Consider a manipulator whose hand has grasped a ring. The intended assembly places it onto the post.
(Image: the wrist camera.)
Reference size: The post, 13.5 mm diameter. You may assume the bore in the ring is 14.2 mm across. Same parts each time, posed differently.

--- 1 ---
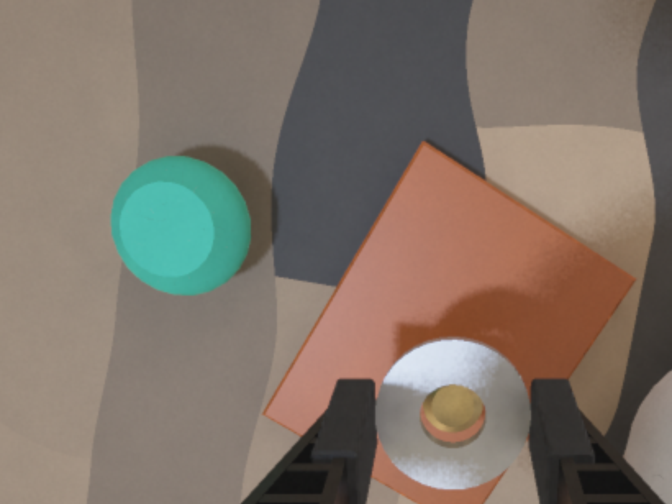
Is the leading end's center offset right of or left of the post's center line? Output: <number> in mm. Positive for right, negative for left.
0.0
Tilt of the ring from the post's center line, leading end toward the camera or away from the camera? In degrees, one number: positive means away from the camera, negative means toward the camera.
0
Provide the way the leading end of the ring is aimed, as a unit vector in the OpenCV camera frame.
[0.00, -0.24, 0.97]
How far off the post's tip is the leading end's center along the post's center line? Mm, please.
3.6 mm

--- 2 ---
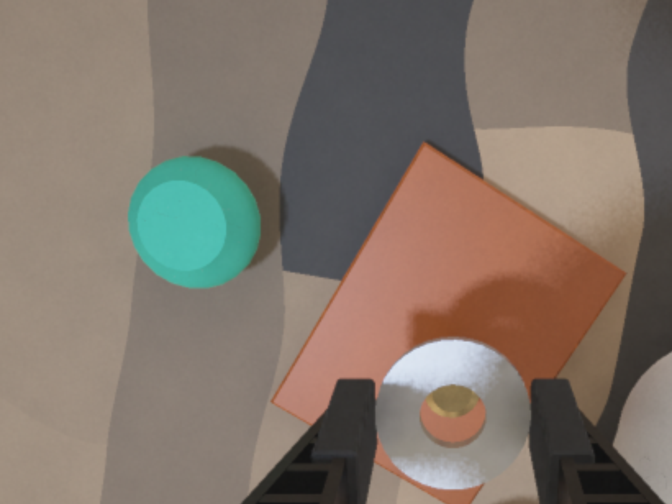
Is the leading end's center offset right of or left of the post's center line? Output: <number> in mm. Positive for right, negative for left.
0.2
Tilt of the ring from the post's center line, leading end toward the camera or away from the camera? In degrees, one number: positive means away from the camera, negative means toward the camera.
0
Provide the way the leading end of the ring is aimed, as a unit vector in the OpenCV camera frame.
[0.00, -0.25, 0.97]
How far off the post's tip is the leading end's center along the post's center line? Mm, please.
14.4 mm

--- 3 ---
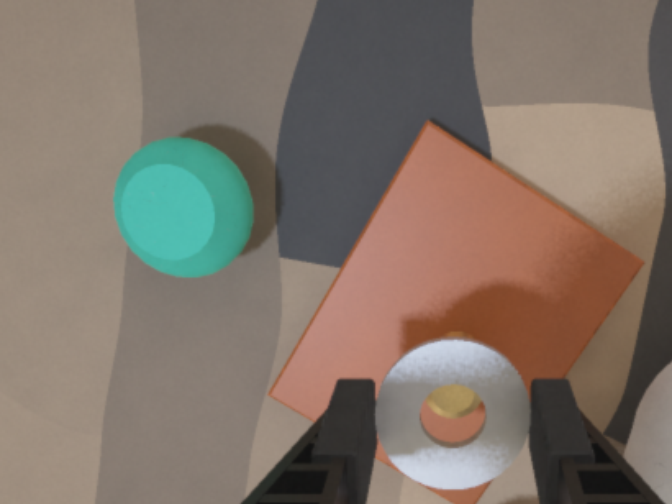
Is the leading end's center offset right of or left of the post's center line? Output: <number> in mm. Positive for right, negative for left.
0.4
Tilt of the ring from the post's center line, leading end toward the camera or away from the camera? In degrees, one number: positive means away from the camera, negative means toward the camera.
3
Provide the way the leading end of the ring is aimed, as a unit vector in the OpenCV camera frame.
[-0.02, -0.25, 0.97]
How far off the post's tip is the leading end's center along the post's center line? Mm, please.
3.6 mm

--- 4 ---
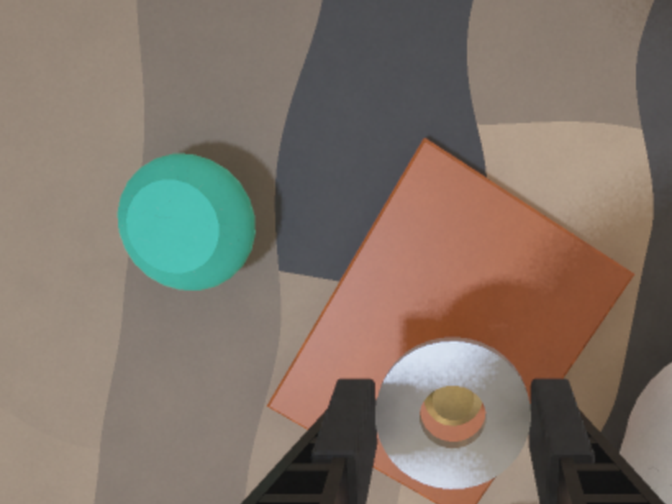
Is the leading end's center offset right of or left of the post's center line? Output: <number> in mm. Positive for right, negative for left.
0.0
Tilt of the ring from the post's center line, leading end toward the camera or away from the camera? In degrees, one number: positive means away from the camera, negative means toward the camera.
-1
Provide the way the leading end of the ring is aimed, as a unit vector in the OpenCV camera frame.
[0.01, -0.29, 0.96]
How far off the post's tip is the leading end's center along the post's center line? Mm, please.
7.6 mm

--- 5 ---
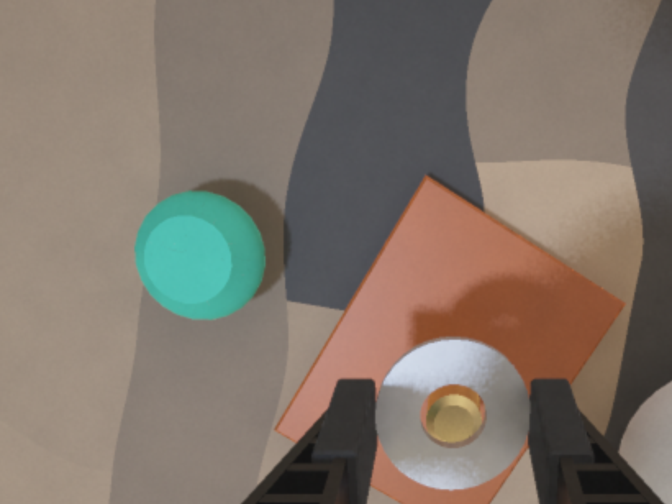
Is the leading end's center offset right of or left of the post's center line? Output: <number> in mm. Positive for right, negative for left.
-0.3
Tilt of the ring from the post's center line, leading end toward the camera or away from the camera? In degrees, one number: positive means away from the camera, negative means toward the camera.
0
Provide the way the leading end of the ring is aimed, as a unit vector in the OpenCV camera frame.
[-0.07, -0.24, 0.97]
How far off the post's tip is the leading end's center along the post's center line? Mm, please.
15.2 mm

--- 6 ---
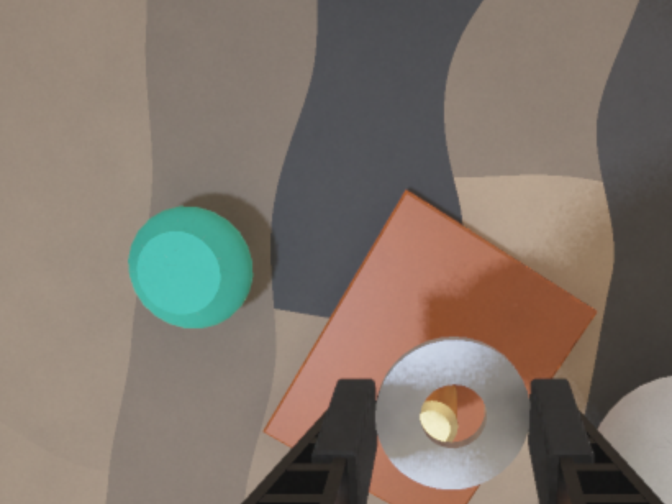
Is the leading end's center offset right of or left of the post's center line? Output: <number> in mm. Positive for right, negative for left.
4.7
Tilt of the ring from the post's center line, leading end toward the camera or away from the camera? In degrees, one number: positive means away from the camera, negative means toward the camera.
0
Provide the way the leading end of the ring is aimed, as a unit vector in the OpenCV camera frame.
[-0.08, -0.25, 0.97]
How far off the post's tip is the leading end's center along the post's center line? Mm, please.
25.2 mm

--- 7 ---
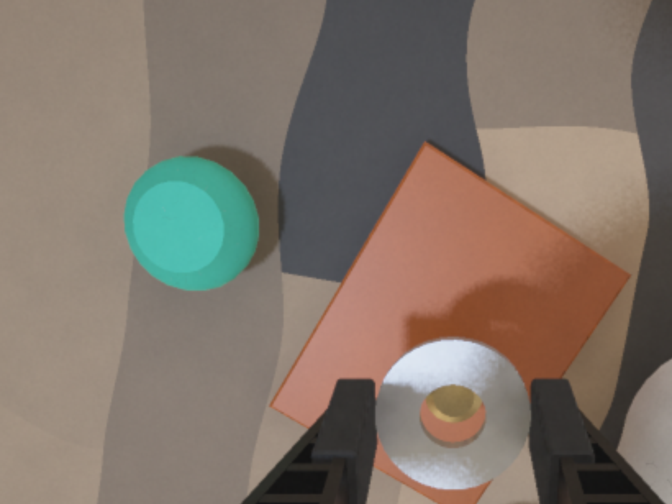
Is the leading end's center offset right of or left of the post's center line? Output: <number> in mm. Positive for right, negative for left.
-0.2
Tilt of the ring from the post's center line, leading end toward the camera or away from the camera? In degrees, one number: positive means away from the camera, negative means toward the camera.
0
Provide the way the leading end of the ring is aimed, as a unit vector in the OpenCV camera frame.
[0.01, -0.25, 0.97]
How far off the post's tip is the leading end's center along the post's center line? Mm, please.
10.8 mm

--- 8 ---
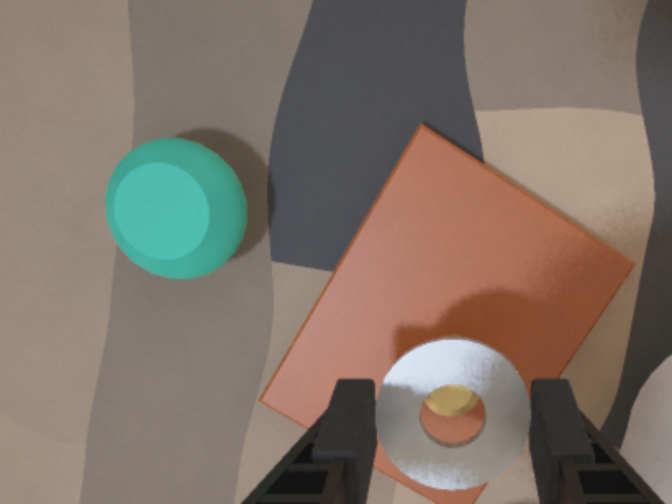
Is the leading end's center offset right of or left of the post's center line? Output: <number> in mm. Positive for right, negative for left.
0.5
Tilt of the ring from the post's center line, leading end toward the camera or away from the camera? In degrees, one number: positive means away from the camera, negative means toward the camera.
1
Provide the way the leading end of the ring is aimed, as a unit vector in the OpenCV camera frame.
[-0.01, -0.23, 0.97]
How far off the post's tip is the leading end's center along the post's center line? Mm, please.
2.7 mm
